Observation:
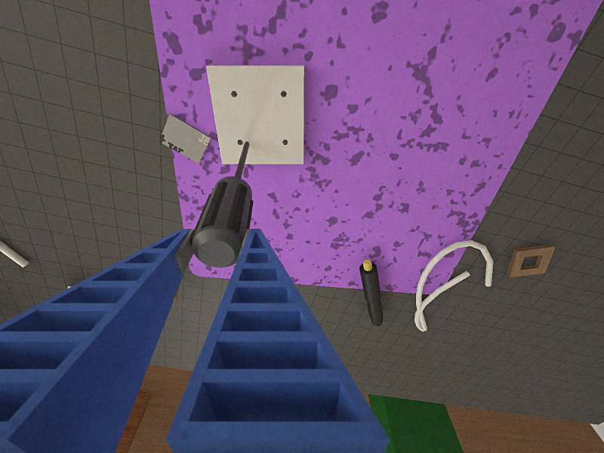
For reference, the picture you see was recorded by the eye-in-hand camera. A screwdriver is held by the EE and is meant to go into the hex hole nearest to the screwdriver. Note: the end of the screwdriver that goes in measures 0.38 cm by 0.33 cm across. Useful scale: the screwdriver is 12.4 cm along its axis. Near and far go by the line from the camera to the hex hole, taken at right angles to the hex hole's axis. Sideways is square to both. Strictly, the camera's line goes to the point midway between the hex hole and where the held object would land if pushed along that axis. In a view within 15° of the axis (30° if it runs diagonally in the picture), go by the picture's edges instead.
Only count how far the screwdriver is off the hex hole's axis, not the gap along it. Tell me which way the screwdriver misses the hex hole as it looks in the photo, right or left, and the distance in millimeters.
Right, 4.7 millimeters
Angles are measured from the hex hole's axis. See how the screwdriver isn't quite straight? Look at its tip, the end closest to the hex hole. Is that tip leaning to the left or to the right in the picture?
Left
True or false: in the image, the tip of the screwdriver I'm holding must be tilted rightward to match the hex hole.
True
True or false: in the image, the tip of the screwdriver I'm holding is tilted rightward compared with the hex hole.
False
